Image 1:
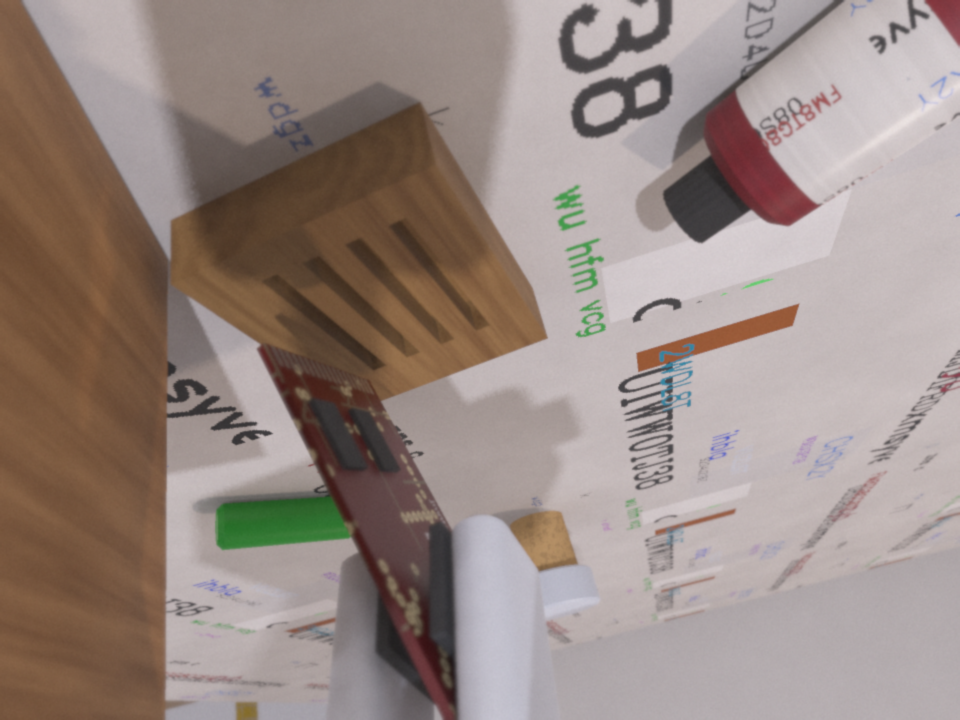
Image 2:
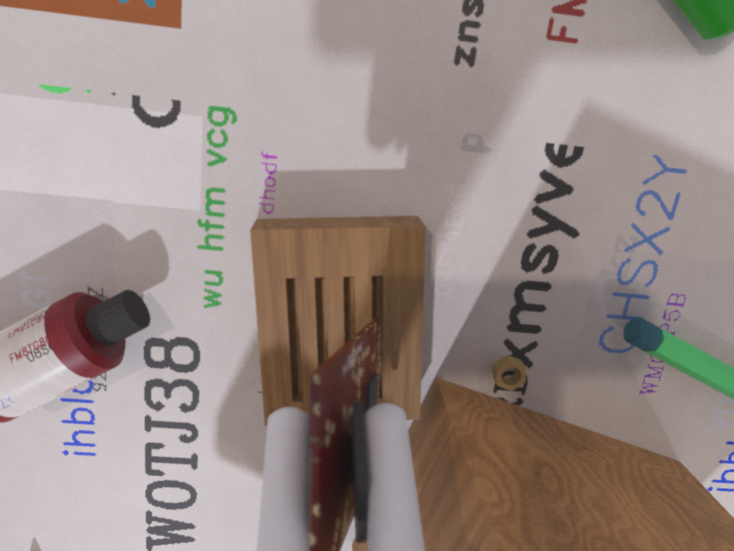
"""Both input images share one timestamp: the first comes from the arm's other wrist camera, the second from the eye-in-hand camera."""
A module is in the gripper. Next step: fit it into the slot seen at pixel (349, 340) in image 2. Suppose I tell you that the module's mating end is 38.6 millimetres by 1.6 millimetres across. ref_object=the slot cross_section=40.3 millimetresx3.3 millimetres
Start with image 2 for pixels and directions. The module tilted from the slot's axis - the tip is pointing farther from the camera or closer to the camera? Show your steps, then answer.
Tip at [376, 386]
50 mm back along its center line: [335, 456]
If it were straight, that would be at [398, 519]
The difference has a component of 59.8 px closer to the camera
At about 4.3 px/mm, that's 59.8 / 4.3 = 13.9 mm
Its rear end leans asin(13.9 / 50) = 16° that way, so its tip points farther from the camera
So: farther
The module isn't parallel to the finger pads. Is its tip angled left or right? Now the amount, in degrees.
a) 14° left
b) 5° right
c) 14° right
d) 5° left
c
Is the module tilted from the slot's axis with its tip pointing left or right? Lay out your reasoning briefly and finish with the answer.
Tip at [376, 386]
50 mm back along its center line: [335, 456]
If it were straight, that would be at [398, 519]
The difference has a component of 54.6 px left
At about 5.23 px/mm, that's 54.6 / 5.23 = 10.4 mm
Its rear end leans asin(10.4 / 50) = 12° that way, so its tip points right
So: right
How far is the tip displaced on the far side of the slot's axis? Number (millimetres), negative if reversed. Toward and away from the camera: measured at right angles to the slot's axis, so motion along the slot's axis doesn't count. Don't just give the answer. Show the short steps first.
Image 2: tip at [376, 386], slot at [349, 340]
Image 1: tip at [320, 365], slot at [368, 313]
Let g be the gap along the axis, d the offset away from image 2's camera, and s the offset to the right in image 2
s ≈ 6.0 mm
In image 2 it looks 13.3 mm out along the axis: 0.43 g + 0.9 d - 0.04 s = 13.3
In image 1 it looks 7.8 mm out along the axis: 0.83 g - 0.48 d + 0.28 s = 7.8
Solving: g = 12.6 mm, d = 9.0 mm
So: 9.0
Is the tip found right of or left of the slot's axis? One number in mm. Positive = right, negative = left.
6.0
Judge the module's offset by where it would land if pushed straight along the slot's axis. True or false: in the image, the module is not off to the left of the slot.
True
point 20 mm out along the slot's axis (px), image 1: [383, 405]
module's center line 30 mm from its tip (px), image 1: [401, 517]
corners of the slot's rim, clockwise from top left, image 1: [302, 263], [318, 255], [420, 352], [406, 357]
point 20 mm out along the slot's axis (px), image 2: [352, 373]
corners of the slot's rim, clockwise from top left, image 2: [343, 276], [354, 276], [356, 399], [345, 400]
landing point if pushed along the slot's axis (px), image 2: [373, 365]
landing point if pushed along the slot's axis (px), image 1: [313, 306]
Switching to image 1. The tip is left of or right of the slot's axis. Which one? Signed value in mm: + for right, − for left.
-9.9
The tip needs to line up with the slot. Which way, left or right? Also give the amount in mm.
right, 9.9 mm
